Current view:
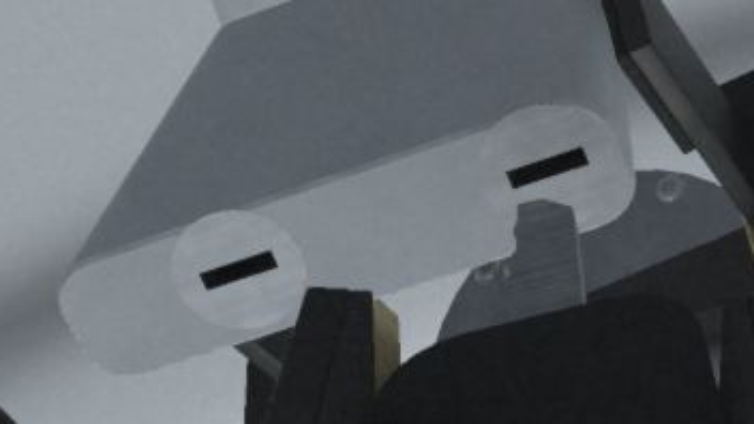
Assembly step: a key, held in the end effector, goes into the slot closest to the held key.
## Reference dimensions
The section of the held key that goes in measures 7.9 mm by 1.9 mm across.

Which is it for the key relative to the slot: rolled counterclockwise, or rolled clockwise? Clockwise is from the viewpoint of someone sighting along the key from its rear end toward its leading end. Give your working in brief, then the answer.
Across its leading end, its midline runs from [520, 212] to [544, 206]
Matched to the slot, that would run from [520, 214] to [544, 205]
So it's rolled about 6° clockwise
Final answer: clockwise
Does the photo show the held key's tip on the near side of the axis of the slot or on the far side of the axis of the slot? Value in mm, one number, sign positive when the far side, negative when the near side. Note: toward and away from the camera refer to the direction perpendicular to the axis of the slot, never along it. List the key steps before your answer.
Leading end at [532, 209], slot at [547, 167]
Gap along the axis ≈ 7.4 mm
Pushed straight in, it lands at [533, 172]
Its miss has a component of 4.6 px to the far side
Scale that way ≈ 9.06 px/mm
Offset = 4.6 / 9.06 = 0.5 mm
Final answer: +0.5
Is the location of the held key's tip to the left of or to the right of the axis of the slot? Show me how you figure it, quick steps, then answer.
Leading end at [532, 209], slot at [547, 167]
Gap along the axis ≈ 7.4 mm
Pushed straight in, it lands at [533, 172]
Its miss has a component of 13.5 px left
Scale that way ≈ 10.07 px/mm
Offset = 13.5 / 10.07 = 1.3 mm
Final answer: left
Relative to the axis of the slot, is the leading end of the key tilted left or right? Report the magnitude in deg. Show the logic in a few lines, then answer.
Leading end at [532, 209]
30 mm back along its center line: [543, 413]
If it were straight, that would be at [526, 419]
The difference has a component of 16.7 px right
At about 13.76 px/mm, that's 16.7 / 13.76 = 1.2 mm
Its rear end leans asin(1.2 / 30) = 2° that way, so its leading end points left
Final answer: 2 degrees left
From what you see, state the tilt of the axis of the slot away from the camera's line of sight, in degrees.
28
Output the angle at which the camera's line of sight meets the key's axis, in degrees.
29
